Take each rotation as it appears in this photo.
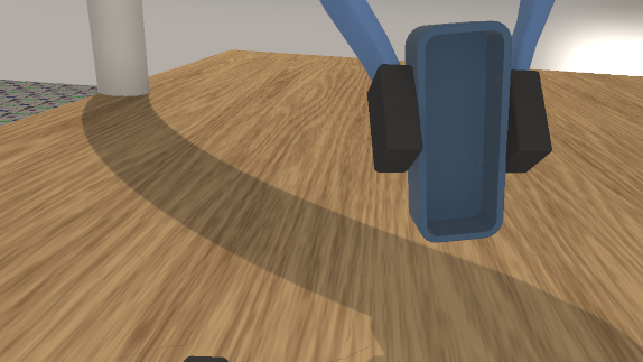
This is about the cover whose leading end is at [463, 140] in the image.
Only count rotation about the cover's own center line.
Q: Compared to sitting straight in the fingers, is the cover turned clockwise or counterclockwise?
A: counterclockwise
